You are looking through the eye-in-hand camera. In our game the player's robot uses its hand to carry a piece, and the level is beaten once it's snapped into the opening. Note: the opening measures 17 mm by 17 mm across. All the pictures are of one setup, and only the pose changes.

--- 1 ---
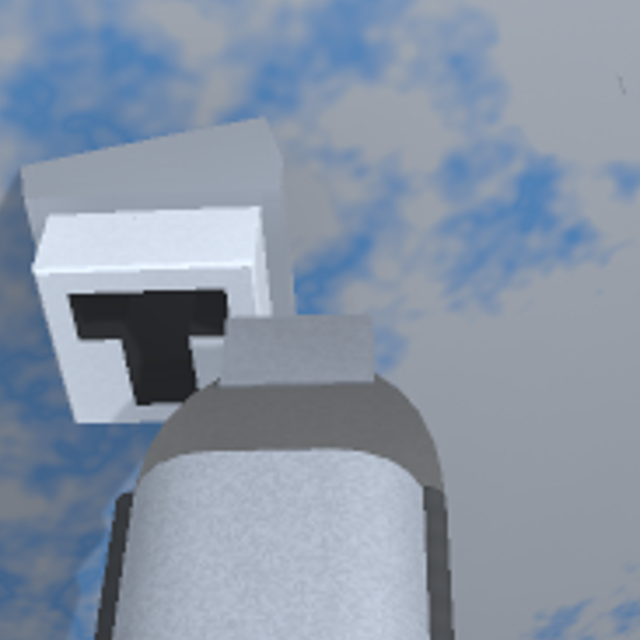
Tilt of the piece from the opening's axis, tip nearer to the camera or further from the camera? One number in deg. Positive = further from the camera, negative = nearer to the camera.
0

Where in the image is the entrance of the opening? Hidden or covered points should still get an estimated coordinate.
(157, 350)

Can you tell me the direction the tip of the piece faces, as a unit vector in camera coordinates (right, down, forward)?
[-0.05, -0.71, 0.70]

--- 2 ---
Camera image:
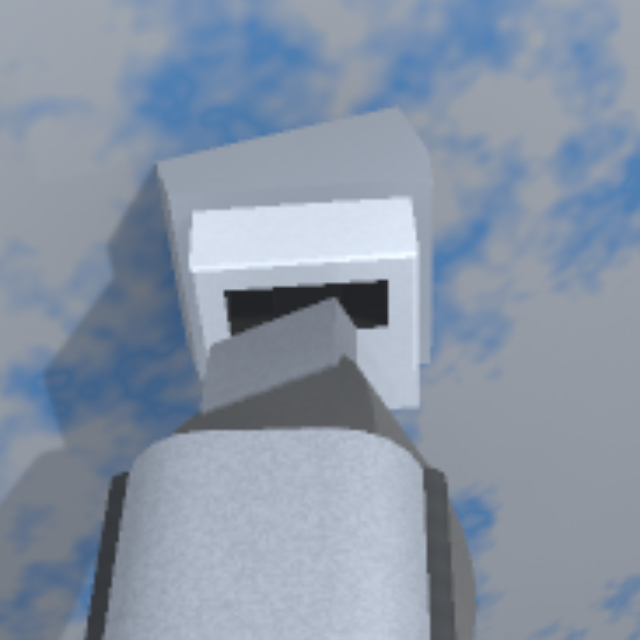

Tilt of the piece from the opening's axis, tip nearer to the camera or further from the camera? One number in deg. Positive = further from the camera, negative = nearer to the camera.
1

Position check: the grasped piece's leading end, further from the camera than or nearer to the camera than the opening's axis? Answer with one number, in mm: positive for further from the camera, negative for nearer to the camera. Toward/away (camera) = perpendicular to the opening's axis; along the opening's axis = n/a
-0.2

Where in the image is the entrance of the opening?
(310, 343)

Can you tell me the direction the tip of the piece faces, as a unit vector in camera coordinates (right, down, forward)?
[-0.05, -0.71, 0.70]
